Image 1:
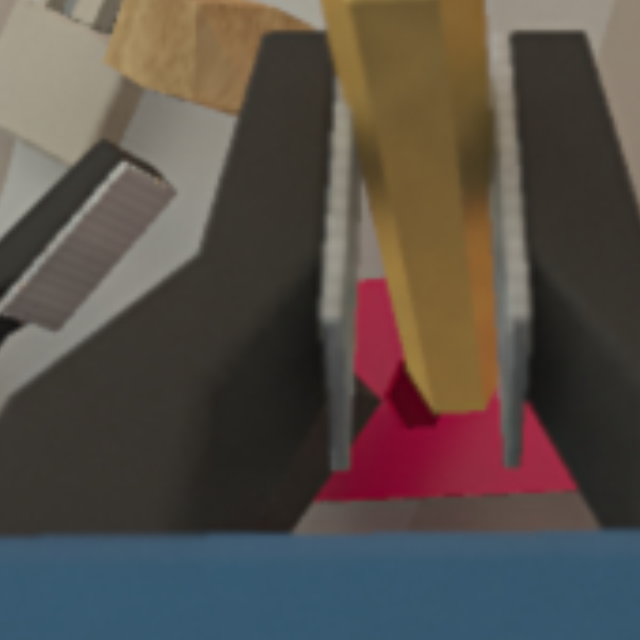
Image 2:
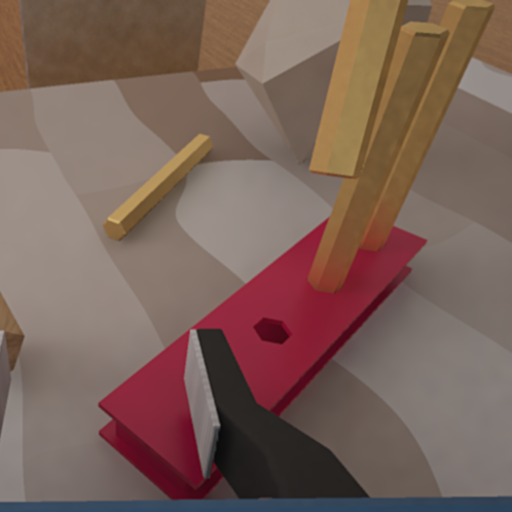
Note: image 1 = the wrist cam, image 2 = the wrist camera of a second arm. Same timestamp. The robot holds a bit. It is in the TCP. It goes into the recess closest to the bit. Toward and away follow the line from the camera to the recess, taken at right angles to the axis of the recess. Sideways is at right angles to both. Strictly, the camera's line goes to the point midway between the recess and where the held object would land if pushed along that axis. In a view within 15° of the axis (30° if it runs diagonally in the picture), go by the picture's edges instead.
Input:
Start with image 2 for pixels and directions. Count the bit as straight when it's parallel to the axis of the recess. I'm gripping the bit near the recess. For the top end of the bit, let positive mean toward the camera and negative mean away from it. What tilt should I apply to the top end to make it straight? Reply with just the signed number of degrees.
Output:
26
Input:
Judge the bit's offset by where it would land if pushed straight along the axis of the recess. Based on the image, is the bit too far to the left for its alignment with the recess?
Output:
No
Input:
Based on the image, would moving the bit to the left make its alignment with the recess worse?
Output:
No
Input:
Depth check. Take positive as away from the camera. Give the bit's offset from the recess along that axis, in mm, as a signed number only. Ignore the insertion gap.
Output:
-0.7
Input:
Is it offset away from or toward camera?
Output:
Toward
